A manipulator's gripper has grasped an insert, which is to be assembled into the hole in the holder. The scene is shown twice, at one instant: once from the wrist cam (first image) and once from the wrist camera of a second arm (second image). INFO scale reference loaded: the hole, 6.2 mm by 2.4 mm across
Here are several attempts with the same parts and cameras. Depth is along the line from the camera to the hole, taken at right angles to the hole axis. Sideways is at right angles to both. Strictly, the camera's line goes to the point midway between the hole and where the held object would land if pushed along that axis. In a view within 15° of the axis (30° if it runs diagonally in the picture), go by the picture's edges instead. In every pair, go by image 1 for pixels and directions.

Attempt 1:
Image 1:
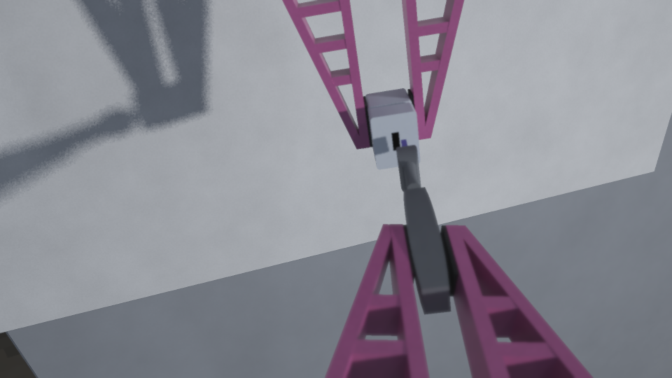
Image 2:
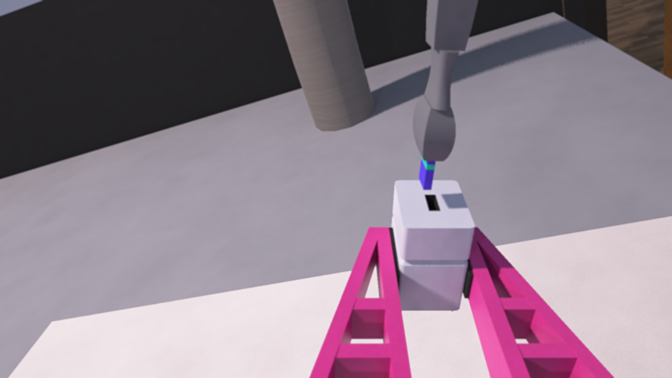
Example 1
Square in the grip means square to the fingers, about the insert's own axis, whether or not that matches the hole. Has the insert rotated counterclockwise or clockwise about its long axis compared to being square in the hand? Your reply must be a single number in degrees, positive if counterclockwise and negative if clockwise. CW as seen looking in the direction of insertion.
11
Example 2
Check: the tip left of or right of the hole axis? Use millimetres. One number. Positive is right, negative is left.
1.9
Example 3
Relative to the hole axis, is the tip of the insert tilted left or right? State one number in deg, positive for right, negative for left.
3
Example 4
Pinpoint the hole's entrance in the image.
(396, 141)
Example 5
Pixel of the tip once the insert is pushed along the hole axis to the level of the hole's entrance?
(402, 141)

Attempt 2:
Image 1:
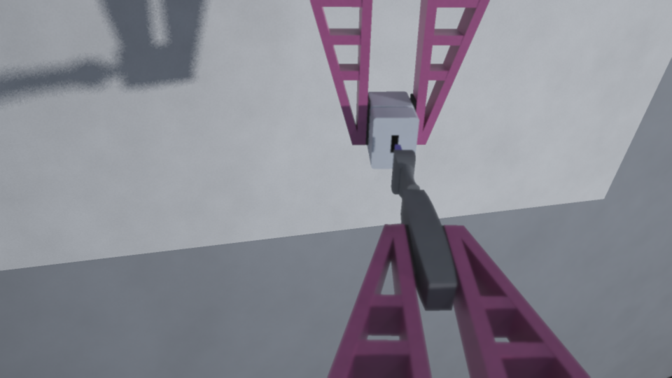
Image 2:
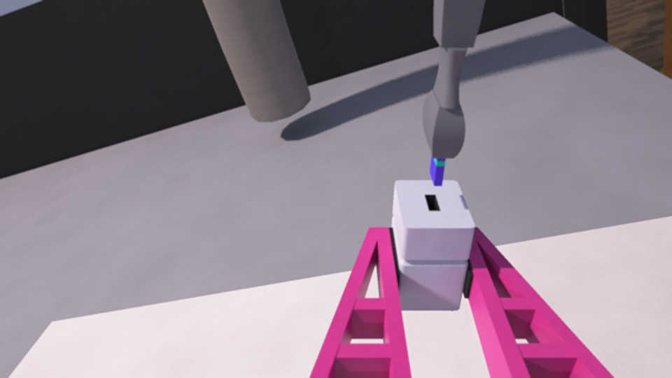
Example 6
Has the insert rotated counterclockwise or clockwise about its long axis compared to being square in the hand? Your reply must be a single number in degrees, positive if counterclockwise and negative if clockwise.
0
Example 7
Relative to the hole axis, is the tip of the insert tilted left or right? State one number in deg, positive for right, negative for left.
0
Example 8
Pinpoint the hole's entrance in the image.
(394, 144)
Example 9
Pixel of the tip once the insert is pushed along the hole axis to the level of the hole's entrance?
(394, 143)

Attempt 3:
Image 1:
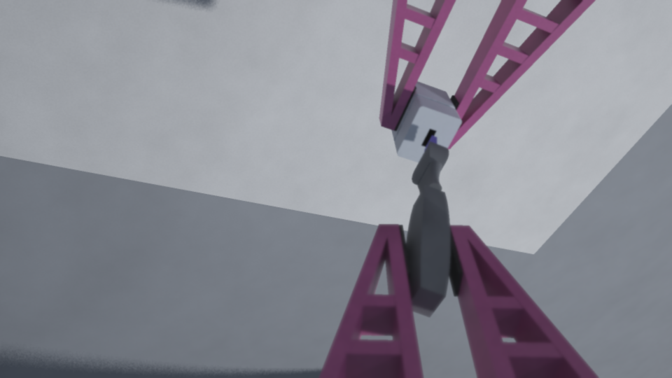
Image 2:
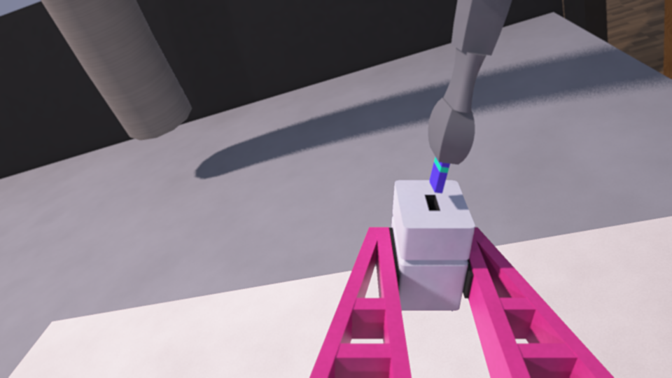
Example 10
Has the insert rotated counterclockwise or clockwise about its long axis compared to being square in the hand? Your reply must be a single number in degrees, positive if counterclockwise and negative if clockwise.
-18
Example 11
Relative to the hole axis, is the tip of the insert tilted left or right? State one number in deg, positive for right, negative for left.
11
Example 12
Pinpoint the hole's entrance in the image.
(428, 138)
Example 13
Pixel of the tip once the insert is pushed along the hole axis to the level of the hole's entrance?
(428, 137)

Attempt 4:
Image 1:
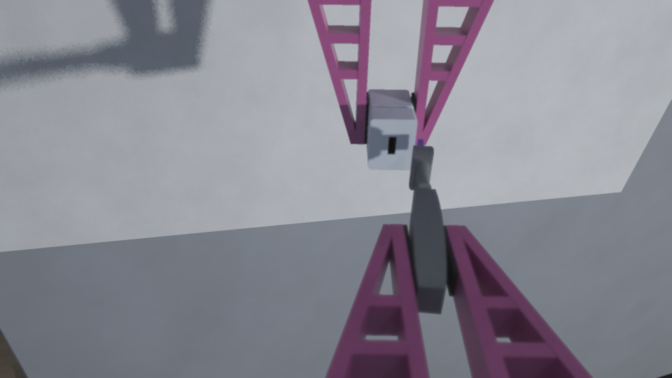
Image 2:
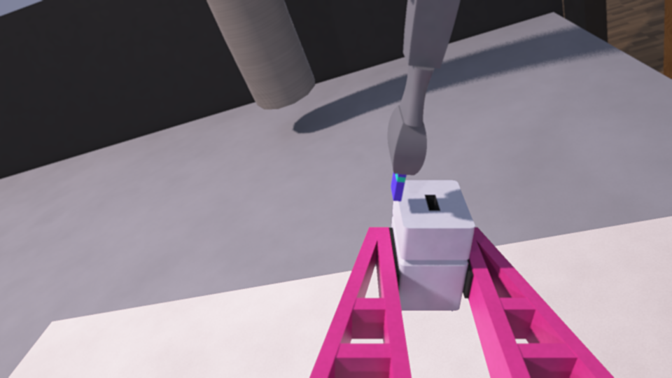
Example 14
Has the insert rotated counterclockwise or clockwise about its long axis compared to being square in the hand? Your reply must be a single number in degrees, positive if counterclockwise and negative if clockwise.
0
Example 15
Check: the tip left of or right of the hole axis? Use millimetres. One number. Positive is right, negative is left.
8.1
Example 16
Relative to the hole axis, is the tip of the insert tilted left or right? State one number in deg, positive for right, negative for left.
5
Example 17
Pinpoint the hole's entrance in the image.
(392, 145)
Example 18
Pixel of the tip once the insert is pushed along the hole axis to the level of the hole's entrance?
(418, 141)

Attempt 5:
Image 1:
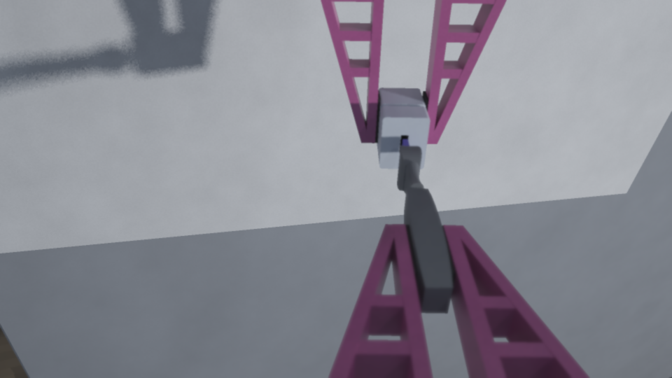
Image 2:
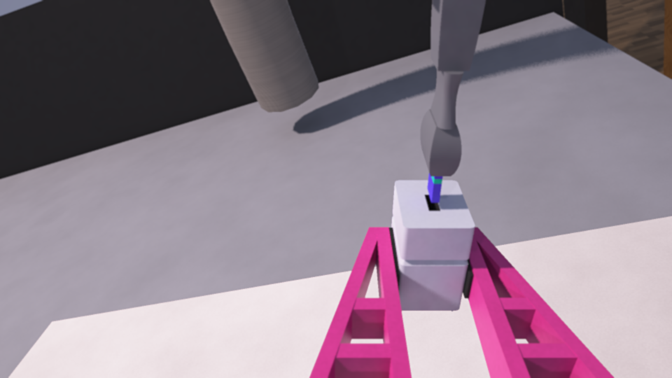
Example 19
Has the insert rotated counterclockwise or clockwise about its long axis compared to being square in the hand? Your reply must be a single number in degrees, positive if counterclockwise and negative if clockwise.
0
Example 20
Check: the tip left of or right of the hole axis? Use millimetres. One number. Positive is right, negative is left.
0.0
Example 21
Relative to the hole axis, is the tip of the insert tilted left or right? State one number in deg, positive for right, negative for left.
0
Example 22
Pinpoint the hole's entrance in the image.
(403, 144)
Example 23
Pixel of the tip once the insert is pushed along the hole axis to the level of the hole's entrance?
(403, 144)

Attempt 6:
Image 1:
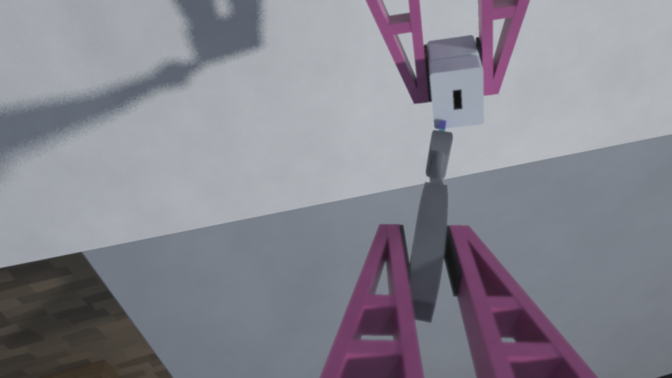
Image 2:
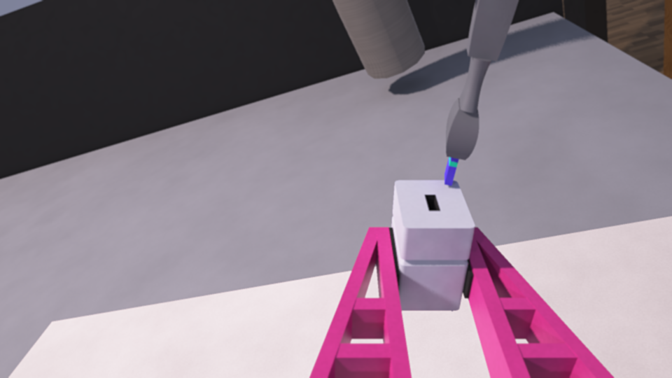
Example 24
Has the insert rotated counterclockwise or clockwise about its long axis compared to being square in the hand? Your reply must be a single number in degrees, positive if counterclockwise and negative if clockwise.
1
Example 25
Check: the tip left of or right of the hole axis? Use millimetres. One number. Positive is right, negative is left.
-5.3
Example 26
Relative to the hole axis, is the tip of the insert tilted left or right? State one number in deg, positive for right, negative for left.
8
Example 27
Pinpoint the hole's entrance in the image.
(457, 99)
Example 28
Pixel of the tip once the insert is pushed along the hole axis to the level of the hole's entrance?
(442, 126)
